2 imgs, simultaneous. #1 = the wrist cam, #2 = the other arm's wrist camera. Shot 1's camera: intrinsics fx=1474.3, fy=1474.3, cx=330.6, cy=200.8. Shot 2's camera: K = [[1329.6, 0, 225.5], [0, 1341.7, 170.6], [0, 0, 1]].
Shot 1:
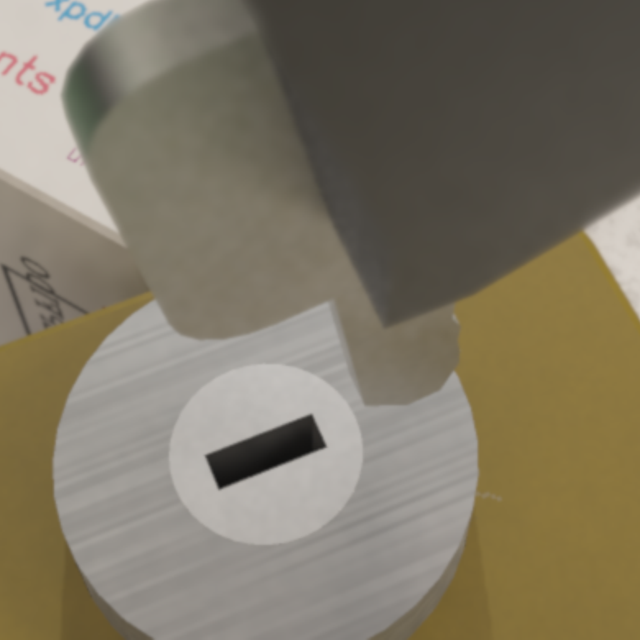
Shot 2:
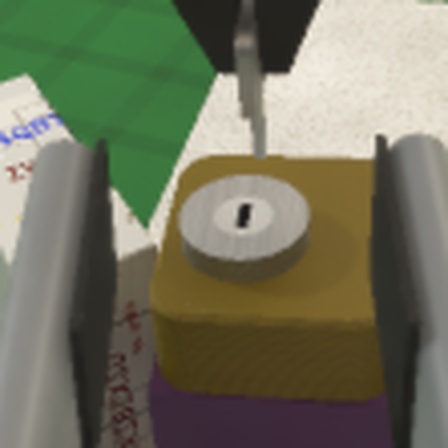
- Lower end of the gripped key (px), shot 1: (416, 382)
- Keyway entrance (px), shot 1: (266, 451)
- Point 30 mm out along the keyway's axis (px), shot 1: (245, 233)
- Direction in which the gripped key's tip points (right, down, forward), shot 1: [0.12, 0.48, 0.87]
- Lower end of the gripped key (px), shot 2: (261, 155)
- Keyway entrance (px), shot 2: (243, 215)
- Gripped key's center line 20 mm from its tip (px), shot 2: (256, 91)
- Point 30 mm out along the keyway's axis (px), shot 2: (235, 109)
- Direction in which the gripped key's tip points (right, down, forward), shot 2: [0.08, 0.69, 0.72]
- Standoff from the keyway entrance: 10 mm
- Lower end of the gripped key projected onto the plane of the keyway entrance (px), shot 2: (263, 190)
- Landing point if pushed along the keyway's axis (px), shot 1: (409, 444)
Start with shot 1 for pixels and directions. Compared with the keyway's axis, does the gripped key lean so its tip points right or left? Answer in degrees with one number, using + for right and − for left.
7
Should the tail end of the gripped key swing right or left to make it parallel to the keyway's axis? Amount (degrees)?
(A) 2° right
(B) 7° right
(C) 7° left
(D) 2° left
B
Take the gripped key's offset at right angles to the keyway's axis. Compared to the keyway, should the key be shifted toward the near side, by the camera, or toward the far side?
Toward the near side, 1 mm.
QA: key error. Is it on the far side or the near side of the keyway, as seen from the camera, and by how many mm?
Far side, 1 mm
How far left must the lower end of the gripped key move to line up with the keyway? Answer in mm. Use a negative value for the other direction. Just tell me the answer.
10
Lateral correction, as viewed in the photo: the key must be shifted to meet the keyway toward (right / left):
Left
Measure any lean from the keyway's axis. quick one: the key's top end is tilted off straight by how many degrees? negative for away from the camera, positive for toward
+4°
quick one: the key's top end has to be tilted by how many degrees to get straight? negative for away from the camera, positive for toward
-4°
